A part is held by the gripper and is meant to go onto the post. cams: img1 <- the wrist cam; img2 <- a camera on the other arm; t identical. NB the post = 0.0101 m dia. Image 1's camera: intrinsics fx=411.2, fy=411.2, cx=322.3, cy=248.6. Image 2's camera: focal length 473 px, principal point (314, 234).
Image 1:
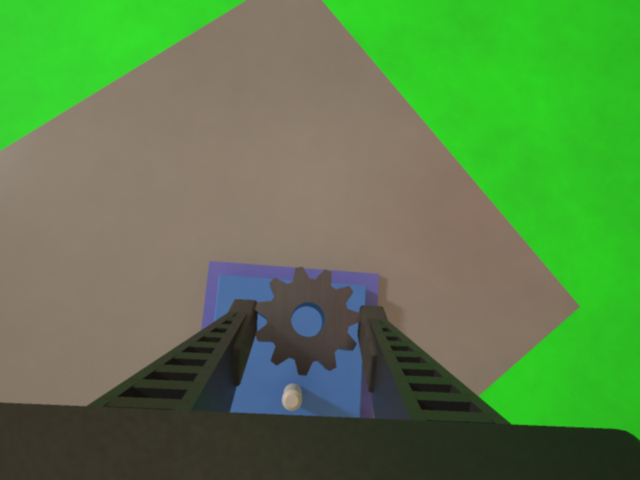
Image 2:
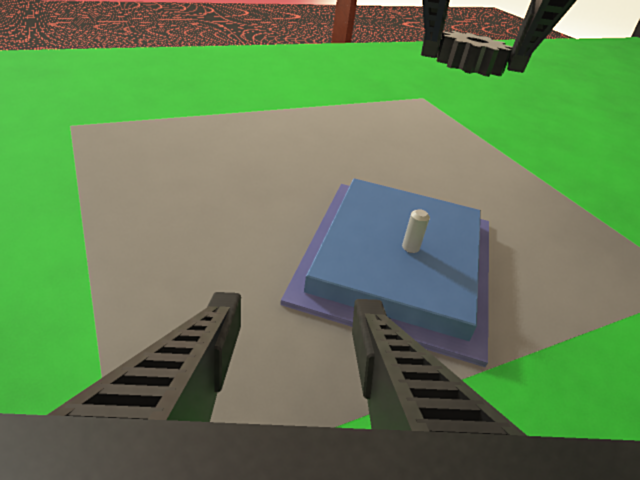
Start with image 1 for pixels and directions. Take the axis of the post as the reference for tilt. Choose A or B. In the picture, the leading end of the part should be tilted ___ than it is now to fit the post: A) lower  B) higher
B
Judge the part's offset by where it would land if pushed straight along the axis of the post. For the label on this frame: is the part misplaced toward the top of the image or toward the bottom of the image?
Top
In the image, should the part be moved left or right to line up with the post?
Left
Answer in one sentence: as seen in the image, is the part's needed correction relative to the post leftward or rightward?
Its needed correction is leftward.
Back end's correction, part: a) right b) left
b
